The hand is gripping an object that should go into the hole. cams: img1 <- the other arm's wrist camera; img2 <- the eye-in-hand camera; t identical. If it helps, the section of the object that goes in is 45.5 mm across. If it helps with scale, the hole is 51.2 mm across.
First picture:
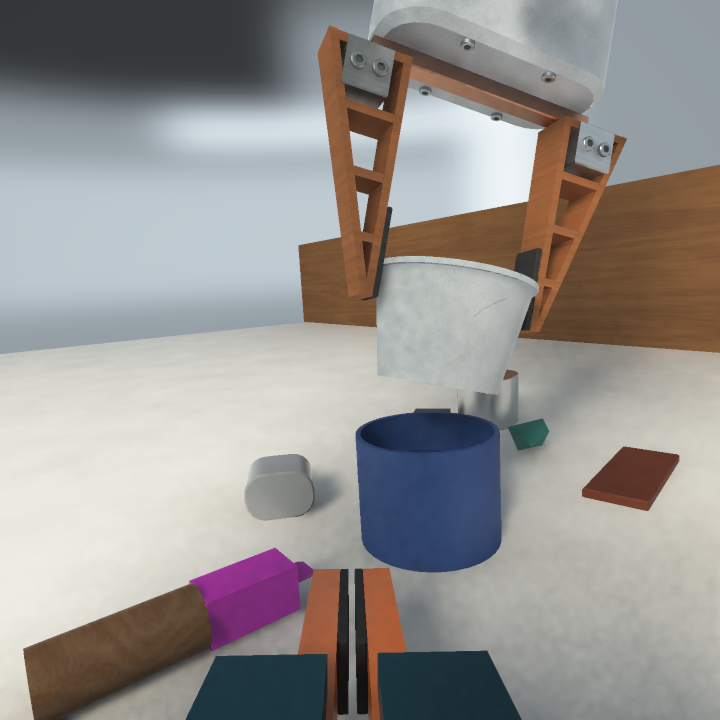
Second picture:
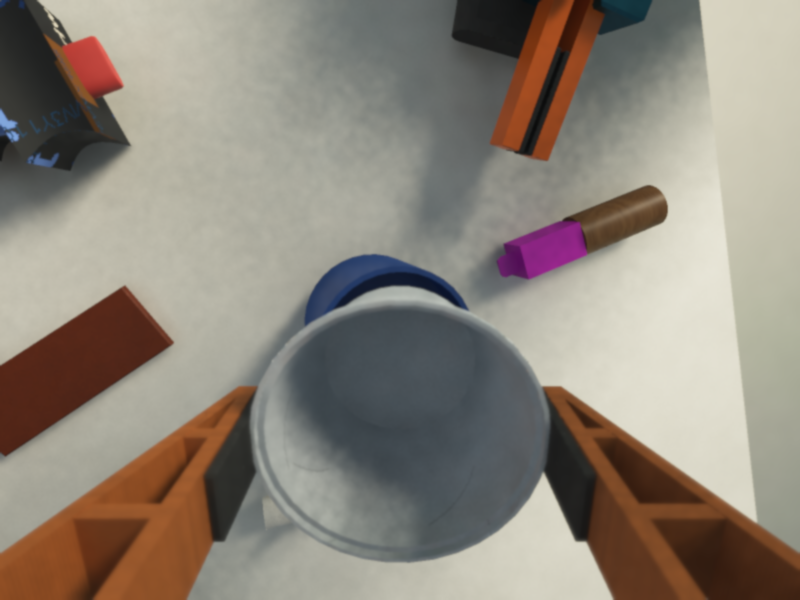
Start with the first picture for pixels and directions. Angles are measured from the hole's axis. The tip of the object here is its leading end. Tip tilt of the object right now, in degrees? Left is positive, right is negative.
+11°

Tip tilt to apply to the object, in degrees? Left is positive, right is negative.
-11°

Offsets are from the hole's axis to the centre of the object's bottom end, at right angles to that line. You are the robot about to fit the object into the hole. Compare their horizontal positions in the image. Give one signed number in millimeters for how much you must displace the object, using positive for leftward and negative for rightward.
+4.5 mm

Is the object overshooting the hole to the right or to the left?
right

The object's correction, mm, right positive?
-4.5 mm

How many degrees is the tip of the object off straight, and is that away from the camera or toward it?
12°, toward the camera

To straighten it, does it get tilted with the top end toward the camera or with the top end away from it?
Top toward

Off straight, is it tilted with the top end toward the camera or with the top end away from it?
Top away
